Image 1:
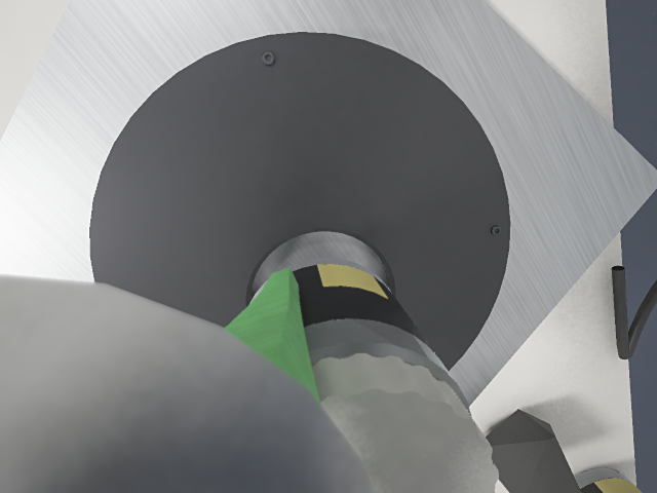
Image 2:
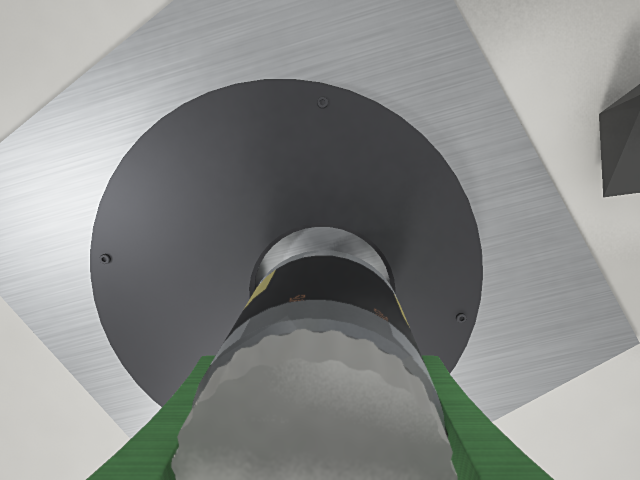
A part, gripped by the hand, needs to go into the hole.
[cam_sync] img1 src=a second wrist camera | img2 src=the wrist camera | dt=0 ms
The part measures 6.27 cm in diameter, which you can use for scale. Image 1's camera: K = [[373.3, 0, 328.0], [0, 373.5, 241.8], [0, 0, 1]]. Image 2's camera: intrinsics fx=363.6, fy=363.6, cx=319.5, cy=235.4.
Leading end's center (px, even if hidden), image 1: (322, 329)
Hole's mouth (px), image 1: (322, 300)
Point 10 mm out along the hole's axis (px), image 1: (325, 310)
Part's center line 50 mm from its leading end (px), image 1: (342, 418)
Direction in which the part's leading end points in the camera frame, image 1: [-0.12, -0.27, 0.96]
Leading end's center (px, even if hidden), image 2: (324, 321)
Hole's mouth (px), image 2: (322, 295)
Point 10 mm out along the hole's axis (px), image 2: (321, 303)
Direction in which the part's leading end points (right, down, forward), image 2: [0.05, -0.22, 0.98]
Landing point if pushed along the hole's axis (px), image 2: (324, 301)
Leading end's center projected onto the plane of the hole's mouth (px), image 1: (317, 305)

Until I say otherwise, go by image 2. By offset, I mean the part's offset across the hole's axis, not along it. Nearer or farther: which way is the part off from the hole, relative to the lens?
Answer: Farther

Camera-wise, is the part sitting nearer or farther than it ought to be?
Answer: farther

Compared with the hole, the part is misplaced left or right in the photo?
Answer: Right

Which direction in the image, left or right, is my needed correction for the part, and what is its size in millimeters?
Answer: Left, 1.4 mm

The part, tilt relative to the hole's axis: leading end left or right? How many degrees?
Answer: Right, 1 degree
